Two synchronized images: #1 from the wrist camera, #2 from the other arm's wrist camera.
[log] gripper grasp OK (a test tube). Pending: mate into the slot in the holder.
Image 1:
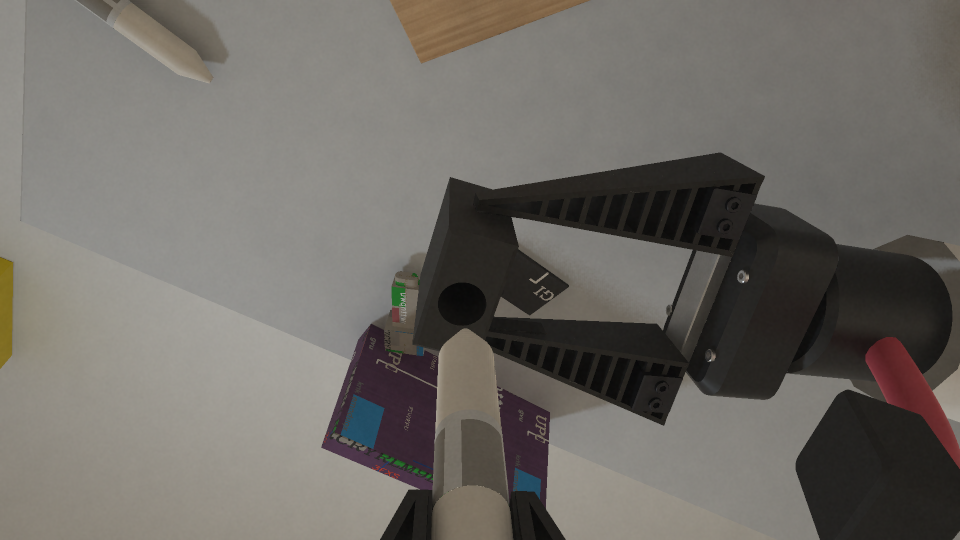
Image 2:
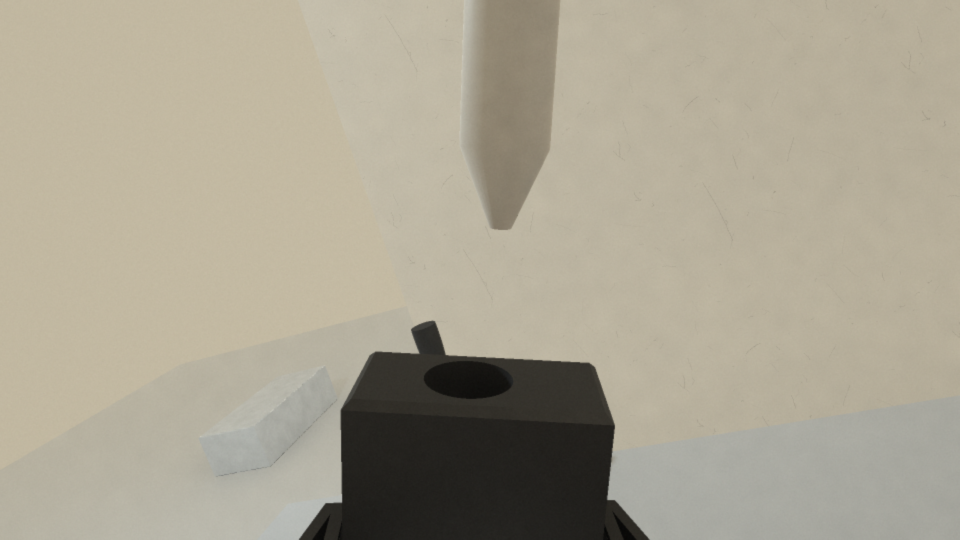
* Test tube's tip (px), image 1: (465, 334)
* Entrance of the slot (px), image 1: (462, 304)
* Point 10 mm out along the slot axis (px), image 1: (462, 319)
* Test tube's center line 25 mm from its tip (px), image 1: (467, 384)
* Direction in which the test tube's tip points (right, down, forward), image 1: [-0.04, -0.40, 0.92]
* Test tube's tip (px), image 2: (500, 227)
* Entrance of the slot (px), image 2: (468, 378)
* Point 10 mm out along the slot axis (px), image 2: (470, 324)
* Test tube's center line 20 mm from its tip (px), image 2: (506, 102)
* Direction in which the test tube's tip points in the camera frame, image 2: [-0.04, 0.97, 0.26]
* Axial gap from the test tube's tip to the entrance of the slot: 26.8 mm
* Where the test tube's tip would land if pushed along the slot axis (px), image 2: (492, 378)
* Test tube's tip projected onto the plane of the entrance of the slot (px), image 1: (464, 292)
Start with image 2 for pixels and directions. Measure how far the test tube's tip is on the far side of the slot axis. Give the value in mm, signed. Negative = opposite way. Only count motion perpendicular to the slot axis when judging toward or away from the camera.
0.6
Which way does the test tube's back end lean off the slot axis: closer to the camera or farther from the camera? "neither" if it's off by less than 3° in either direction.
neither
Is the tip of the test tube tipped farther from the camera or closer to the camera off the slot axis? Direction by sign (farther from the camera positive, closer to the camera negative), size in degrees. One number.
0.0
